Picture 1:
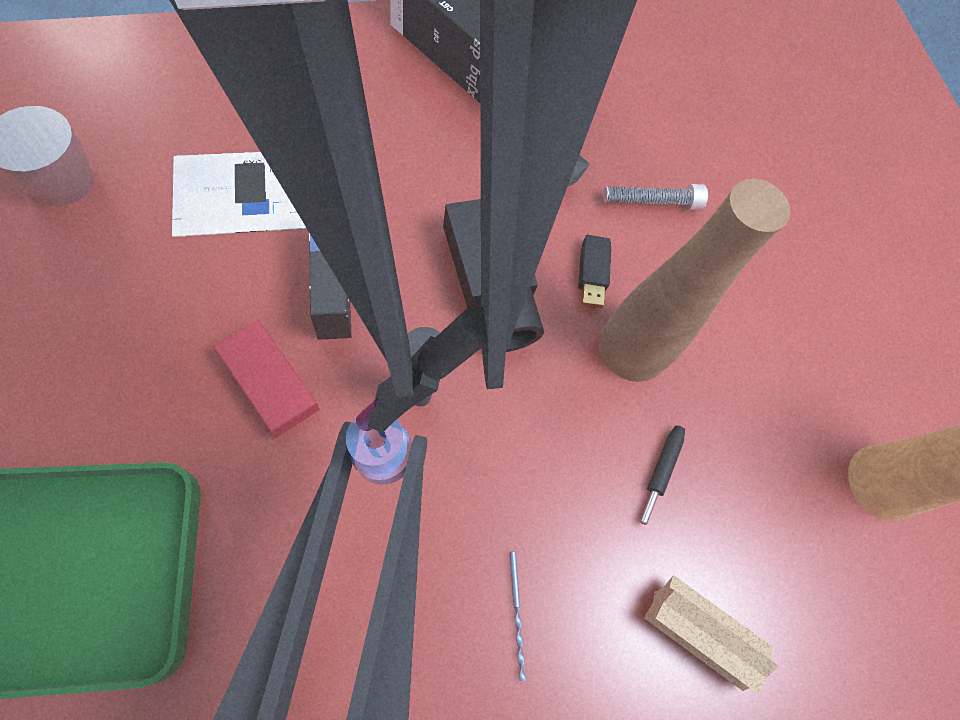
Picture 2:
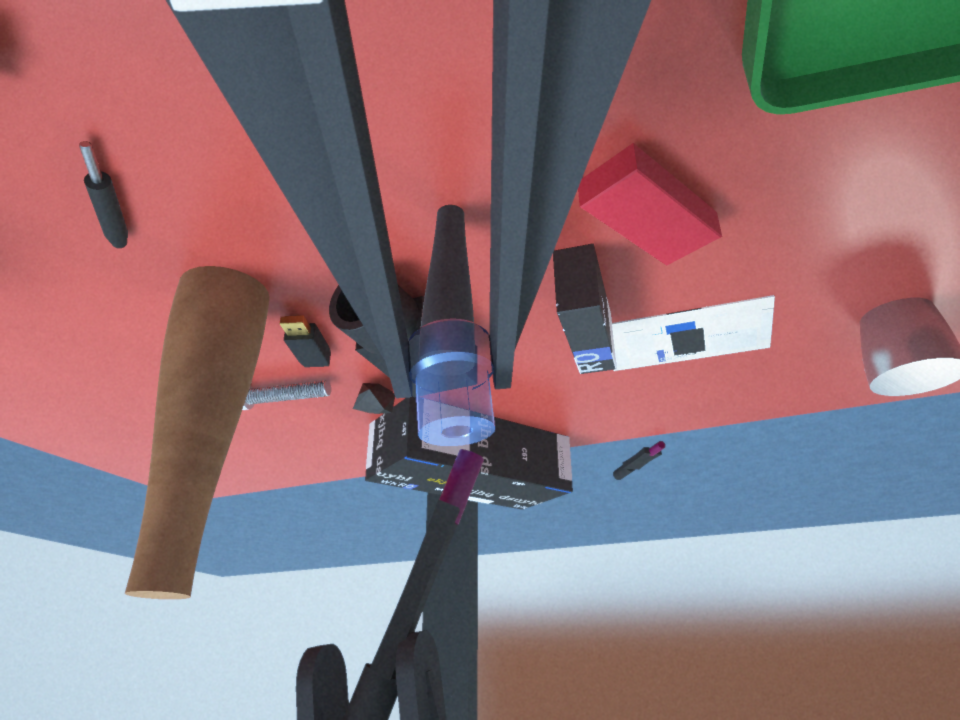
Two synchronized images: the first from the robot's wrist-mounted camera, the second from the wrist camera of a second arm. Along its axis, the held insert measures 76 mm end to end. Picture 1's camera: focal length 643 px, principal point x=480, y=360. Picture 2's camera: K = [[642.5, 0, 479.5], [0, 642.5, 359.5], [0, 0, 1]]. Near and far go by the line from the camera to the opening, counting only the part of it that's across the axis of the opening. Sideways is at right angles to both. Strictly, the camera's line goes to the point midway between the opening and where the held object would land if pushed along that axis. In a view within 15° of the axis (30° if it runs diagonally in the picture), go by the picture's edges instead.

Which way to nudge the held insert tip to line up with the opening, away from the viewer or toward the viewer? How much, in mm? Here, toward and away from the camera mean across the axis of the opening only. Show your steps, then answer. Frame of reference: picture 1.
Picture 1: tip at x=365, y=421, opening at x=374, y=437
Picture 2: tip at x=472, y=454, opening at x=456, y=431
Let g be the gap along the axis, d the offset away from picture 1's camera, and s the offset to the right in picture 1
s ≈ -0.3 mm
In picture 1 it looks 5.8 mm out along the axis: 0.29 g + 0.96 d = 5.8
In picture 2 it looks 5.8 mm out along the axis: 0.93 g + 0.28 d + 0.25 s = 5.8
Solving: g = 4.9 mm, d = 4.5 mm
Final answer: Toward, 4.5 mm
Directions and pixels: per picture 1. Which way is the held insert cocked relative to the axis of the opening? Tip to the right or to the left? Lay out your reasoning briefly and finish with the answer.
Tip at x=365, y=421
50 mm back along its center line: x=430, y=365
If it were straight, that would be at x=335, y=366
The difference has a component of 85.4 px to the right
At about 3.93 px/mm, that's 85.4 / 3.93 = 21.7 mm
Its rear end leans asin(21.7 / 50) = 26° that way, so its tip points to the left
Final answer: Left
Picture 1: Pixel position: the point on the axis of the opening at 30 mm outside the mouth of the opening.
x=359, y=410
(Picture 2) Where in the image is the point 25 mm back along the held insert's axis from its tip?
x=432, y=553
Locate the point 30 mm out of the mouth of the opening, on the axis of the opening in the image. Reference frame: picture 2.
x=467, y=557
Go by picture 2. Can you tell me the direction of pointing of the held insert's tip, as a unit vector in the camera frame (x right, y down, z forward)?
[0.37, -0.88, 0.31]
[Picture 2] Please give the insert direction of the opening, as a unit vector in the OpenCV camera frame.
[-0.10, -0.87, 0.48]
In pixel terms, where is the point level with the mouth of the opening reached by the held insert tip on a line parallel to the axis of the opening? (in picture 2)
x=470, y=435
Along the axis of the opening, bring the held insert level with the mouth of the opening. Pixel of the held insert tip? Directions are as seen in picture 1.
x=367, y=426
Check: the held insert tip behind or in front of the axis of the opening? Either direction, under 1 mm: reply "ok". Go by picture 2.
Behind
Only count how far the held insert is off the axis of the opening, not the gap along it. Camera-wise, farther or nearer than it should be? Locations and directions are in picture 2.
Farther
